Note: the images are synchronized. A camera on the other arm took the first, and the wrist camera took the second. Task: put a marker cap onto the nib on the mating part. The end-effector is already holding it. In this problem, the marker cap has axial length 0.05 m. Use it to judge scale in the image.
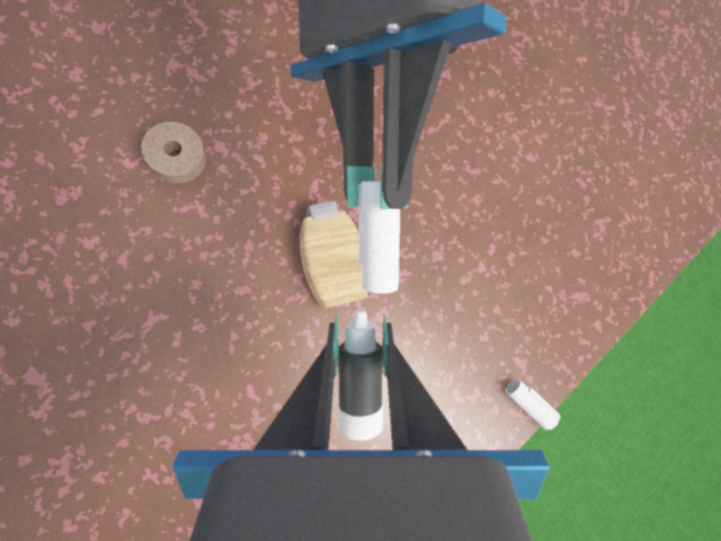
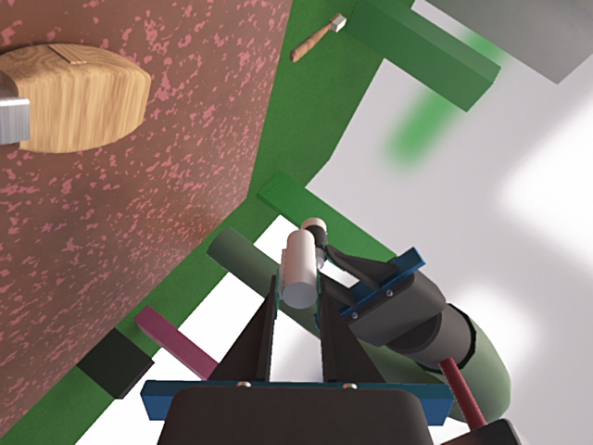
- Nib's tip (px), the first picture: (360, 311)
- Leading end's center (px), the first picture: (379, 288)
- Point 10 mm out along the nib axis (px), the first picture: (360, 288)
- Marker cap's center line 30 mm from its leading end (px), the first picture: (380, 225)
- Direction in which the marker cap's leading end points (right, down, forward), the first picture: [0.00, 0.97, 0.23]
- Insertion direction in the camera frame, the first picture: [0.00, 0.97, 0.23]
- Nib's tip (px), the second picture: (316, 269)
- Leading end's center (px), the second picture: (300, 240)
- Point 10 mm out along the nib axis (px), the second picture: (316, 279)
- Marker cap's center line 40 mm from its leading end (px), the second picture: (300, 282)
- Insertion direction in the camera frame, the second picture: [0.01, -0.49, 0.87]
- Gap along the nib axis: 3 mm
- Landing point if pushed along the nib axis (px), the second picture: (300, 238)
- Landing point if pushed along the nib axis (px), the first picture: (379, 293)
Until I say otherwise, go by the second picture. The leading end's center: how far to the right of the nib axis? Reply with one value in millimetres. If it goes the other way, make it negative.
-10
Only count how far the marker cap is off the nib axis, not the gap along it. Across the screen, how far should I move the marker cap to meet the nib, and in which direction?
10 mm to the right
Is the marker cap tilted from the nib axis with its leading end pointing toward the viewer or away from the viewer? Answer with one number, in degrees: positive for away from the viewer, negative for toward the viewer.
0
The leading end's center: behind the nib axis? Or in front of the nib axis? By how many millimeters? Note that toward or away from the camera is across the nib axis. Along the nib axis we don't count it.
In front, 25 mm
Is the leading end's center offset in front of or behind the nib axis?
In front
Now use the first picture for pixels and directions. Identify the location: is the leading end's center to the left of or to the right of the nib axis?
Right
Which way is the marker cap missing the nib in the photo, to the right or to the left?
It's missing it to the right.
